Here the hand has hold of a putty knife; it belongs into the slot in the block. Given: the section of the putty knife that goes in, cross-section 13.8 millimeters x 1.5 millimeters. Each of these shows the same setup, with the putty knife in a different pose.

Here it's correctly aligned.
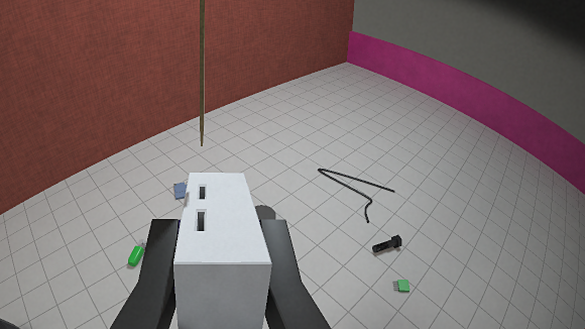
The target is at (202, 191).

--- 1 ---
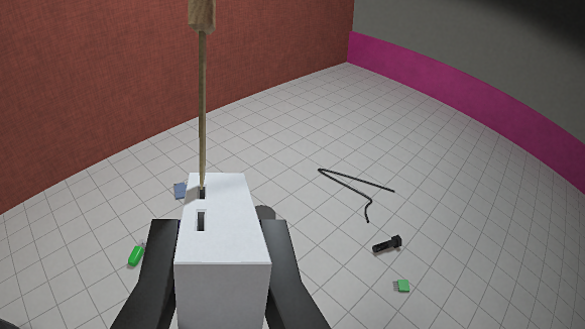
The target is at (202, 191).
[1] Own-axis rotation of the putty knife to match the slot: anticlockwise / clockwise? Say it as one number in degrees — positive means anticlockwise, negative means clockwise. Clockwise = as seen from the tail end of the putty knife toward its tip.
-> +3.9
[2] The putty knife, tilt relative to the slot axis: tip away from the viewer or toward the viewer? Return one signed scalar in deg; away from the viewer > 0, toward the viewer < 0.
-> +0.8
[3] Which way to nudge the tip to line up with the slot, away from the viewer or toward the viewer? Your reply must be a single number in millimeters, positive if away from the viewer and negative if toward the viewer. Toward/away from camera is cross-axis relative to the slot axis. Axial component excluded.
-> -2.5
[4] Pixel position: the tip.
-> (202, 183)

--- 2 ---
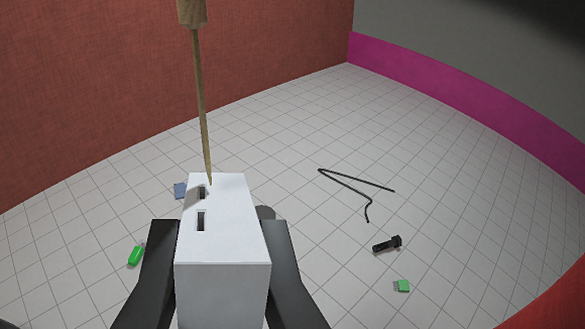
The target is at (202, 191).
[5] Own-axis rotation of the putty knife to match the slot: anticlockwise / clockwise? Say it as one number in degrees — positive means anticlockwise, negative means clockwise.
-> -7.4
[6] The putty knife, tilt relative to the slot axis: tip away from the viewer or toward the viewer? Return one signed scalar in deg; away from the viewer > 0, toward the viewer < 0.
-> +10.8
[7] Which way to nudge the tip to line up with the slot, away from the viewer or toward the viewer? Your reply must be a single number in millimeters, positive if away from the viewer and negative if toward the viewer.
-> -4.4
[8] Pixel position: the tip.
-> (208, 177)

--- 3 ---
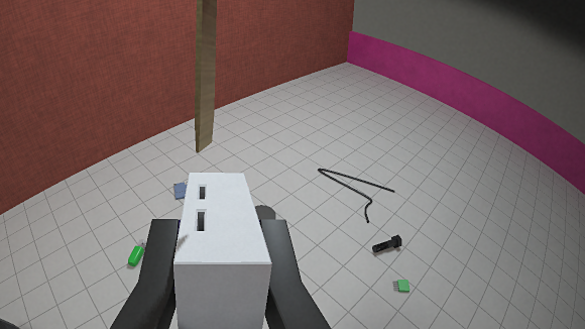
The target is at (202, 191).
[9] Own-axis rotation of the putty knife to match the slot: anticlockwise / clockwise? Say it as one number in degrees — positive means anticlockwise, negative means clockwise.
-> +16.2
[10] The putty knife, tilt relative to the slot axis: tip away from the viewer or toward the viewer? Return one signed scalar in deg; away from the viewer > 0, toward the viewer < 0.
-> 0.0
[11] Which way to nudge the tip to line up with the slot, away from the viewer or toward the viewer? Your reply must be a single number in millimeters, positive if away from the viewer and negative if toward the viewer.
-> +31.0
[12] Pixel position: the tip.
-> (204, 147)

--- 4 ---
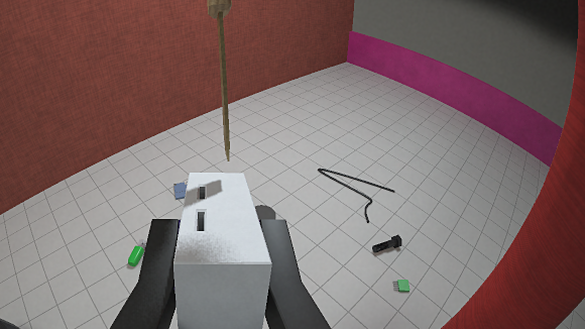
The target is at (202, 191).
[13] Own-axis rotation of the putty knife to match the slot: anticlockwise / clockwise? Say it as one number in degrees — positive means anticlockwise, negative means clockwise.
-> -1.3
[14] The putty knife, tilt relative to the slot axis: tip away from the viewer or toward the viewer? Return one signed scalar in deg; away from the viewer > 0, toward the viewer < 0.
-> -0.6
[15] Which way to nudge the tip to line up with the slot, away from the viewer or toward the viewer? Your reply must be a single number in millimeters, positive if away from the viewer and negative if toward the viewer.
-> -11.2
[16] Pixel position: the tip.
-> (227, 157)

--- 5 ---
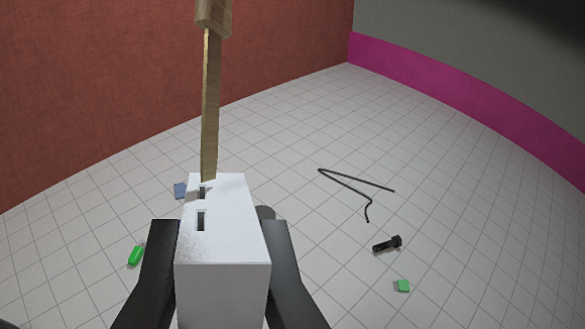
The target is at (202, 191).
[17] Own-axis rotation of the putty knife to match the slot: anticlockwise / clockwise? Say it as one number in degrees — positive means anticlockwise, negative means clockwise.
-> +24.2
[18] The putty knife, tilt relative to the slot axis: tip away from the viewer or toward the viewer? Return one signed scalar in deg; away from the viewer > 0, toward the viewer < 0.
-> -11.8
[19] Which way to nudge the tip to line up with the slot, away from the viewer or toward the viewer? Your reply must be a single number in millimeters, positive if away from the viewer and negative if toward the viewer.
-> -0.1
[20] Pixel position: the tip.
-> (208, 180)

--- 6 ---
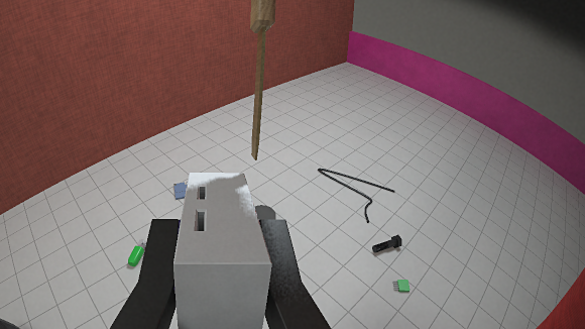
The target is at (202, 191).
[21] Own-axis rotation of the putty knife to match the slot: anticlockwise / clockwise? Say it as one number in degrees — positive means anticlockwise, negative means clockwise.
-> 0.0
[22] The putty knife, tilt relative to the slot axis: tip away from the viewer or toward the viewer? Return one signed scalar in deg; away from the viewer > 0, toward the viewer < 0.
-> -4.9
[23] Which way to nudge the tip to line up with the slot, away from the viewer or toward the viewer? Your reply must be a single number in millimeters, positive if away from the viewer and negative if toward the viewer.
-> -24.5
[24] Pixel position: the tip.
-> (253, 157)

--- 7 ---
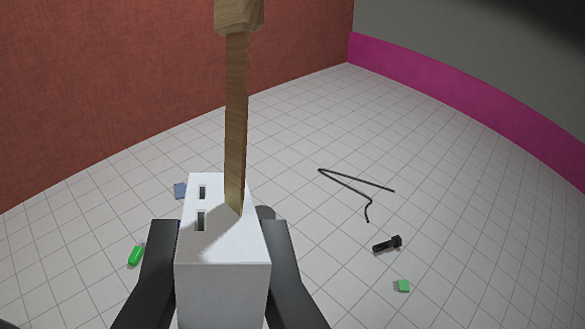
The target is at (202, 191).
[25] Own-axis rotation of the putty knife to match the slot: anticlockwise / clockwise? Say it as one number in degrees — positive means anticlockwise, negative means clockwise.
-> -21.1
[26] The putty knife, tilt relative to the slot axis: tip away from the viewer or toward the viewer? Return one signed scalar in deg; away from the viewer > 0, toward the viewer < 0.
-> 0.0
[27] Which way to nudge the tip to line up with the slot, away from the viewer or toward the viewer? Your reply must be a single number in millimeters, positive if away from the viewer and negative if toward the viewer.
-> +16.5
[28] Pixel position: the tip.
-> (232, 208)
